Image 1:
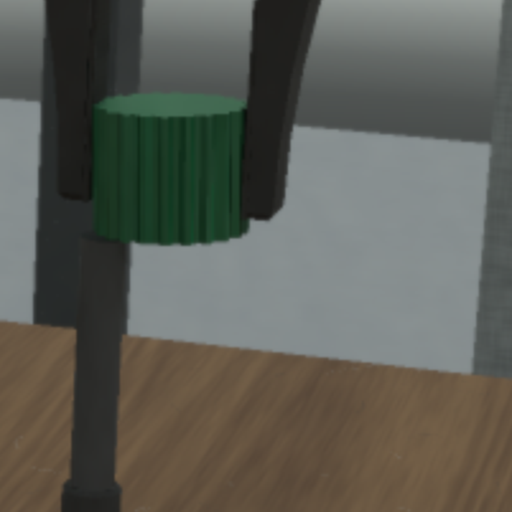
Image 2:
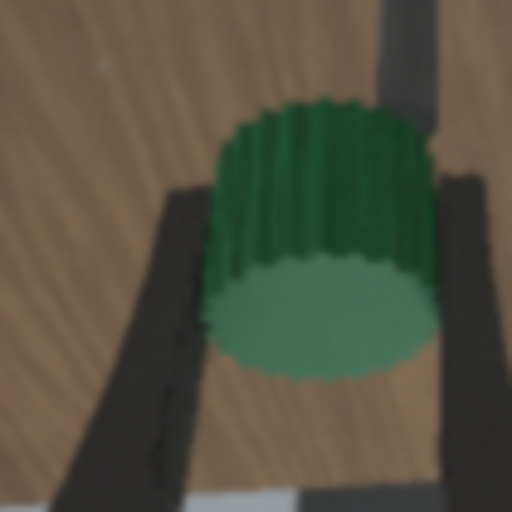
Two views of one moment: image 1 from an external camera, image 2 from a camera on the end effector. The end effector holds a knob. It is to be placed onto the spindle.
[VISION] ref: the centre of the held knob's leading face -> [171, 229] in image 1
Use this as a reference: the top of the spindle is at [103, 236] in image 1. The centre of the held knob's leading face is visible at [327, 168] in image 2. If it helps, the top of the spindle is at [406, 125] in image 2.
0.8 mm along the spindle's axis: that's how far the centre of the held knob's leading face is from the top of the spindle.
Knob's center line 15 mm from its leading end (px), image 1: [171, 119]
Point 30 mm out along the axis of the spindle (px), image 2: [396, 420]
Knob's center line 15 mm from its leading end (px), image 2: [325, 302]
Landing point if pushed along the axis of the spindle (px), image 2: [327, 161]
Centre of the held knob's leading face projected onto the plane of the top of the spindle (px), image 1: [170, 235]
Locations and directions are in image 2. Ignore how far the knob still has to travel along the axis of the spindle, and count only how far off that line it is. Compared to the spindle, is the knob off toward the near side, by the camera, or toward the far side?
Toward the far side, 6 mm.
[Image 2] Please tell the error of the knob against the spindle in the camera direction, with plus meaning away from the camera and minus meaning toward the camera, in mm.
+6 mm
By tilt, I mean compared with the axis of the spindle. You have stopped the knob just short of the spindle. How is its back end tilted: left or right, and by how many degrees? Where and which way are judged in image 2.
Right, 3°
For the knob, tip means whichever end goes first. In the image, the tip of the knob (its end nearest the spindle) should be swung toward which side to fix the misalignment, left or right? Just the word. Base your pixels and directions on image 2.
right
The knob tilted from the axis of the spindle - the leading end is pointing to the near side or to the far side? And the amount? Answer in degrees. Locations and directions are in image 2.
Near side, 1°
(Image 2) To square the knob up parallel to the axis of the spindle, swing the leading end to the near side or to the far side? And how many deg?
Far side, 1°
